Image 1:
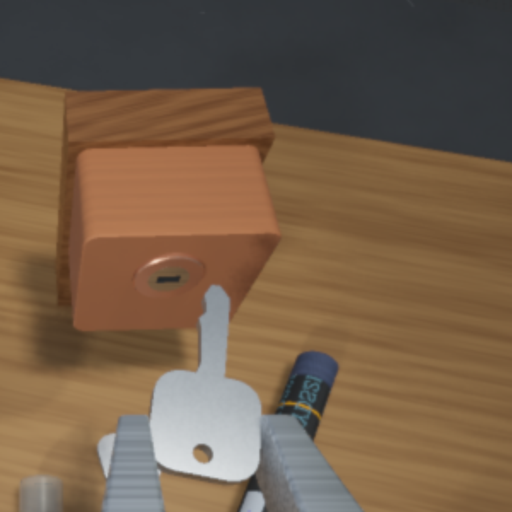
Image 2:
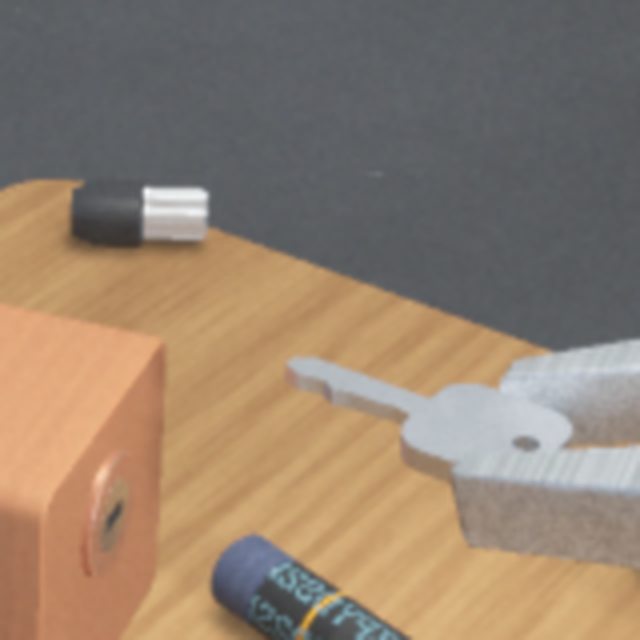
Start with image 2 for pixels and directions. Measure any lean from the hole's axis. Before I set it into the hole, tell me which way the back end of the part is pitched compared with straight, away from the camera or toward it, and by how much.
Toward the camera by 11°
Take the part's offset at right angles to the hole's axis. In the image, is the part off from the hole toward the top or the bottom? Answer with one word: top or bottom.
top
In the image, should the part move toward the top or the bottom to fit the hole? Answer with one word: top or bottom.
bottom
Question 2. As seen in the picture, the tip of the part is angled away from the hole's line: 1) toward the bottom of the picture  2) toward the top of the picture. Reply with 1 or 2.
2
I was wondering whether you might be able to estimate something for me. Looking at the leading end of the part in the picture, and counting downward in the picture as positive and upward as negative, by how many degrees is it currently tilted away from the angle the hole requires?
-8°
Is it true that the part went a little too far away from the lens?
No
